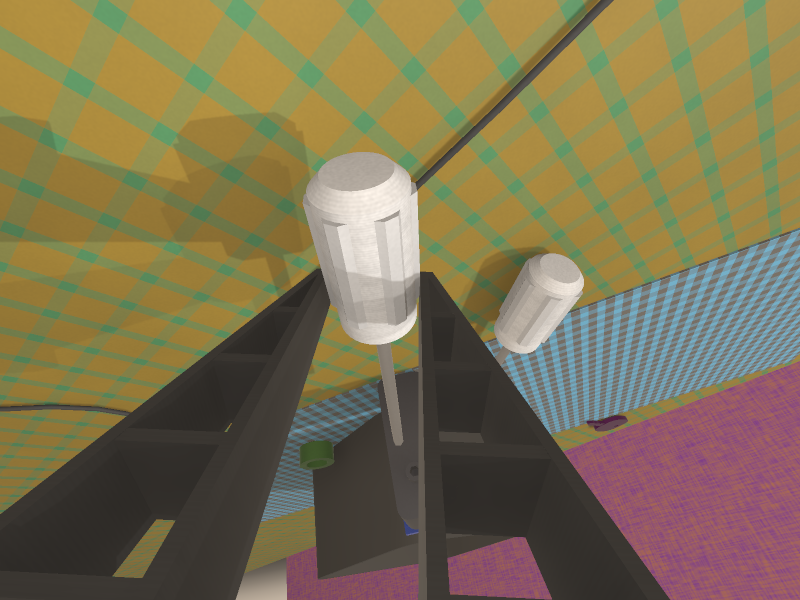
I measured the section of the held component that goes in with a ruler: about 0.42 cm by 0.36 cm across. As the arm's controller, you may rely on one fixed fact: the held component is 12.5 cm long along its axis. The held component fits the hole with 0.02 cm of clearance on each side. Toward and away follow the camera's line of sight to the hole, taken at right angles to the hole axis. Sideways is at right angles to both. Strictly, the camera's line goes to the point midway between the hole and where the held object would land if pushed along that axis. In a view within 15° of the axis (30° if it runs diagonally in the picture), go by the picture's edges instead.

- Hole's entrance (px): (414, 471)
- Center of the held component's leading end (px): (398, 441)
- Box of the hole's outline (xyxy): [409, 465, 419, 476]
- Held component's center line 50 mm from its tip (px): (388, 378)
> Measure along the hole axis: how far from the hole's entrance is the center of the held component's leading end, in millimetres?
Hard to tell when looking along the axis: about 8 to 28 mm. A side view would settle it.
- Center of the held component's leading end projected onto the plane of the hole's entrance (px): (402, 451)
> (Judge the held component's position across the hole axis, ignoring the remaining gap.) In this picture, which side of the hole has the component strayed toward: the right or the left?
It has strayed toward the left.
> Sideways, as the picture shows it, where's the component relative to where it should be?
Too far left
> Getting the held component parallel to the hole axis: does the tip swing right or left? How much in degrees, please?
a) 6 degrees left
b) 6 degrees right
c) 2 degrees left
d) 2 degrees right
b
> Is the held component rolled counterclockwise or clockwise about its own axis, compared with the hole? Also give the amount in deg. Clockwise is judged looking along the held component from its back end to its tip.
Clockwise, 13 degrees
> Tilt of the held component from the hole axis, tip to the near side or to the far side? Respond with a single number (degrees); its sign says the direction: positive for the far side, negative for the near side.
-5
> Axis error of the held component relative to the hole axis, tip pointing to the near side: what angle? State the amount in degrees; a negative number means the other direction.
+5
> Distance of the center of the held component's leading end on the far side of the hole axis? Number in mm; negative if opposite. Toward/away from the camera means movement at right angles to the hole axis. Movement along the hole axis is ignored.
+9.7
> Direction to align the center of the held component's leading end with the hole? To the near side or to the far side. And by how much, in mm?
Near side, 9.7 mm
